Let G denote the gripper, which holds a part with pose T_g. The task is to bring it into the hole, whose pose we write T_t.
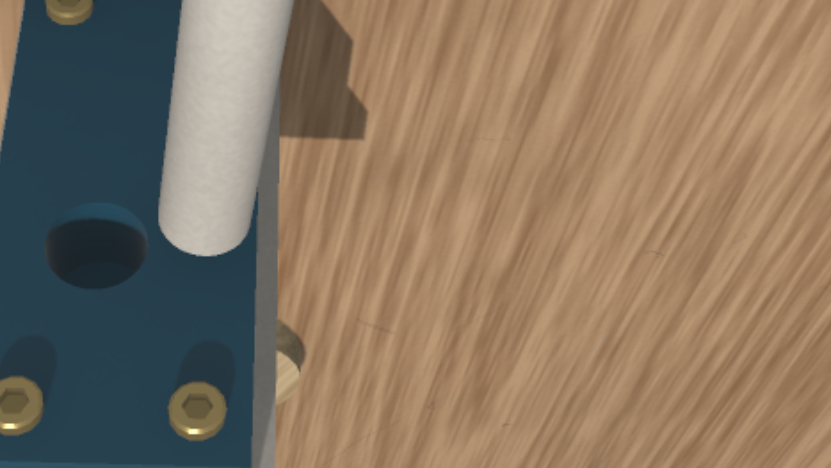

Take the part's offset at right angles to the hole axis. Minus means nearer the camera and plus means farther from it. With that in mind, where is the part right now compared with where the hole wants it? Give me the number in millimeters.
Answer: +1.5 mm
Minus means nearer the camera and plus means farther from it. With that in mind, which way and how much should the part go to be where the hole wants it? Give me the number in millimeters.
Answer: -1.5 mm
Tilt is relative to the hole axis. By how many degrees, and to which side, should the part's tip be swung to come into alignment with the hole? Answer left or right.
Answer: 4 degrees, right
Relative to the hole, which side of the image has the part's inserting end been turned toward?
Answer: Left
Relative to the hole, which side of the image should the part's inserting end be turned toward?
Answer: Right
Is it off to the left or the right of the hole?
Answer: right
